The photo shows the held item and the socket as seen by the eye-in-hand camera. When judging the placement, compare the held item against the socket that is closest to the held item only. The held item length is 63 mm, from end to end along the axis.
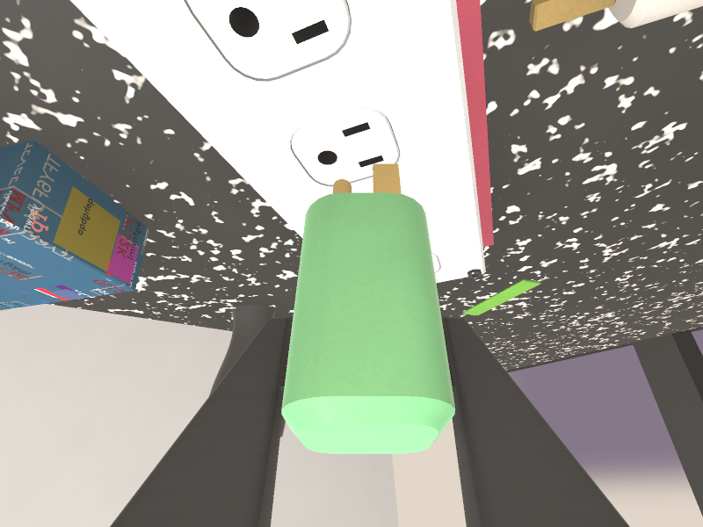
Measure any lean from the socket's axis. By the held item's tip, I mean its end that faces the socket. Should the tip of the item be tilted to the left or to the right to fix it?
The tip should be tilted to the left.
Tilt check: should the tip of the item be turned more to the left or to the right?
left
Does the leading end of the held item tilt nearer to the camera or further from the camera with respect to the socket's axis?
Further
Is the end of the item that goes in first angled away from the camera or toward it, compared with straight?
away
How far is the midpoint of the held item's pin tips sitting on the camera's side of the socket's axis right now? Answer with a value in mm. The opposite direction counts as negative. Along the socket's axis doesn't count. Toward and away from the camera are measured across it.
0.2
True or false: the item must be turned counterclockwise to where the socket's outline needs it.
True
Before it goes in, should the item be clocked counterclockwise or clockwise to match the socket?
counterclockwise
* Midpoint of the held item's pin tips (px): (364, 185)
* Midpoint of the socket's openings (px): (346, 151)
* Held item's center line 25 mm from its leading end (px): (365, 258)
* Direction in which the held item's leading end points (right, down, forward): [0.00, -0.80, 0.60]
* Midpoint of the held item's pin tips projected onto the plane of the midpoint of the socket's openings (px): (361, 150)
